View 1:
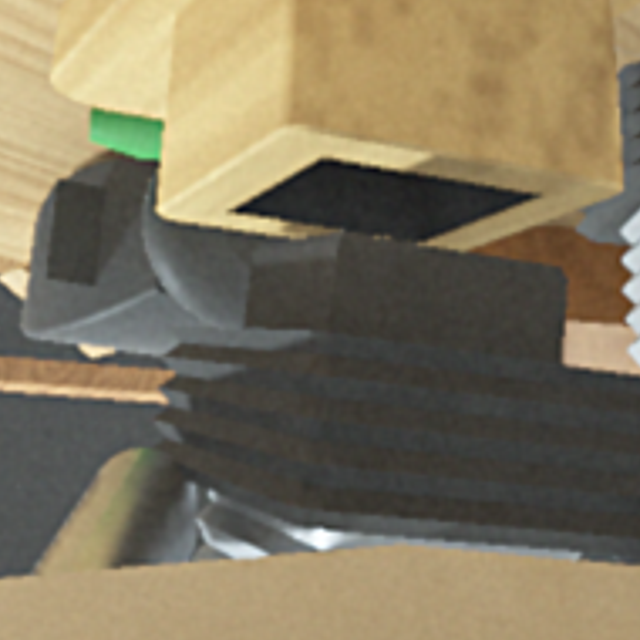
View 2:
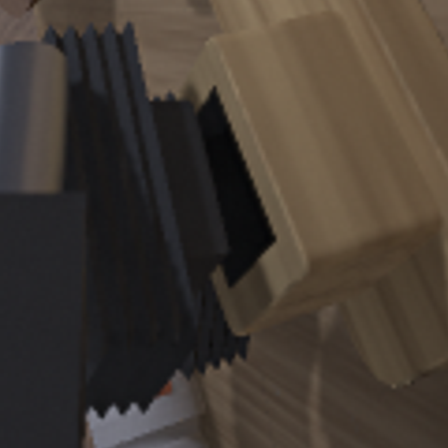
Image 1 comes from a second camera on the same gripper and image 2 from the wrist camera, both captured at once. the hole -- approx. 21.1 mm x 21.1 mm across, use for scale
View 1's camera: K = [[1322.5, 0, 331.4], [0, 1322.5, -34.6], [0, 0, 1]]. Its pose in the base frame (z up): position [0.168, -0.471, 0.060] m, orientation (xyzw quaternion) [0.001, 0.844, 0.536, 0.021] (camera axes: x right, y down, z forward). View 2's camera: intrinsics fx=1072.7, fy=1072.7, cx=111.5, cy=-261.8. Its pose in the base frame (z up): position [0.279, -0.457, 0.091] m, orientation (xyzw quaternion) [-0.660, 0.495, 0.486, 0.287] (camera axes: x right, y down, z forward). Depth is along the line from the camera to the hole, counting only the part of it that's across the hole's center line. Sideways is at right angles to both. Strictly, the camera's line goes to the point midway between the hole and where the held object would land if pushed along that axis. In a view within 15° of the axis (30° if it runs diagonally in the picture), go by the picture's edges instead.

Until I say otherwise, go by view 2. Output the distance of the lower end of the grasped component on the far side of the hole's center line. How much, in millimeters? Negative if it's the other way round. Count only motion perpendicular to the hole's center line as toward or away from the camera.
2.3
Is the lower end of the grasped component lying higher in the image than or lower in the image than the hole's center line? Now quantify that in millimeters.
0.9 mm lower
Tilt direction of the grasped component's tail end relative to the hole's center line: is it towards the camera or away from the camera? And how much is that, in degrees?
1° away
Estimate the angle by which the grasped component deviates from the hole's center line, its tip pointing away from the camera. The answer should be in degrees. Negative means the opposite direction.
-1
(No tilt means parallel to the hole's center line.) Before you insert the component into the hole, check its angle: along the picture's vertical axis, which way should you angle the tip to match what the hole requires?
Up
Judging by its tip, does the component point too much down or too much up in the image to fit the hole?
down
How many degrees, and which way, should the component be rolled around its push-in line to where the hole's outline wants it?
4° clockwise.
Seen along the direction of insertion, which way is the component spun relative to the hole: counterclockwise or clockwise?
It's spun counterclockwise.
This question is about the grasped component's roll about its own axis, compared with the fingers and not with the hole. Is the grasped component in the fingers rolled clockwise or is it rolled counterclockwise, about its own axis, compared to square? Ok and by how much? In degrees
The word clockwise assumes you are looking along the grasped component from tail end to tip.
25° clockwise
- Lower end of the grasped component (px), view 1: (403, 254)
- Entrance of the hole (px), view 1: (378, 204)
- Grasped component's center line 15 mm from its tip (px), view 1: (386, 434)
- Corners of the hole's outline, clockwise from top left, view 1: (223, 212), (323, 155), (545, 195), (422, 243)
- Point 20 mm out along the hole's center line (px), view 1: (373, 443)
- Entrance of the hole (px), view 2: (222, 188)
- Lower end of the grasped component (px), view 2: (191, 204)
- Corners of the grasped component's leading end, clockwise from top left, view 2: (193, 103), (229, 250), (189, 306), (159, 167)
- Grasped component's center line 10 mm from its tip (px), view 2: (122, 211)
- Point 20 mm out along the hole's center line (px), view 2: (87, 227)
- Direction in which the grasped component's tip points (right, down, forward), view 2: [0.96, 0.02, 0.27]
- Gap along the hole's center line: 4.2 mm
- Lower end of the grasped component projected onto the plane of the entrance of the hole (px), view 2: (218, 197)
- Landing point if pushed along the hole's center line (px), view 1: (404, 207)
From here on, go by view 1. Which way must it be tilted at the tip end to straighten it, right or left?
left
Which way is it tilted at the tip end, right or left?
right
